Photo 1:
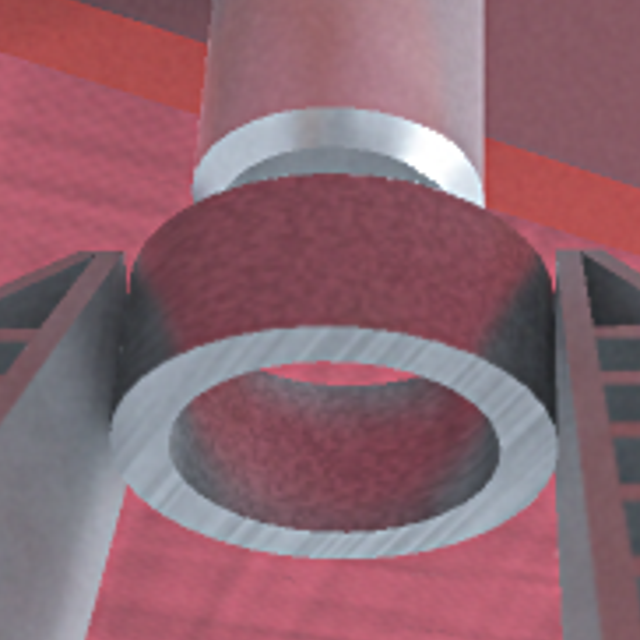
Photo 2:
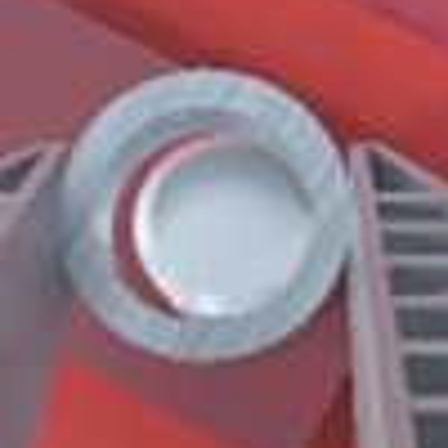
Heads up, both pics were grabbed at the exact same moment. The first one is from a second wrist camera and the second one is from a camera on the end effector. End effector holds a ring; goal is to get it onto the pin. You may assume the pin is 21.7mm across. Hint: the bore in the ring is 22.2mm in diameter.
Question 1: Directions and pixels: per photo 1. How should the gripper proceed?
Move the ring 1 mm to the left and 3 mm away from the viewer. Then slide it straight on.
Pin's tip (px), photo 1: [337, 221]
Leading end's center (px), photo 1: [343, 300]
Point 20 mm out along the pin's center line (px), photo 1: [323, 458]
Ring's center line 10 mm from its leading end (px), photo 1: [337, 423]
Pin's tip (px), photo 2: [225, 221]
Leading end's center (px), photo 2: [211, 231]
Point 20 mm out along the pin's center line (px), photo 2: [214, 189]
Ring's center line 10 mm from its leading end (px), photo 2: [204, 216]
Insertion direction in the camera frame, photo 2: [-0.03, 0.29, 0.96]
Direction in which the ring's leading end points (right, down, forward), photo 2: [-0.03, 0.28, 0.96]
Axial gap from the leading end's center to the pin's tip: 9 mm
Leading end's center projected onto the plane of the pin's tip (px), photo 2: [216, 243]
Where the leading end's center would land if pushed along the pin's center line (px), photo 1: [348, 200]

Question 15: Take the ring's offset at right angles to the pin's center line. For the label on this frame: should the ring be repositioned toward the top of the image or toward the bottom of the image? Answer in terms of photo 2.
Top

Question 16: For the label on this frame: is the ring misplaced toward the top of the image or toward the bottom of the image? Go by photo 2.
Bottom
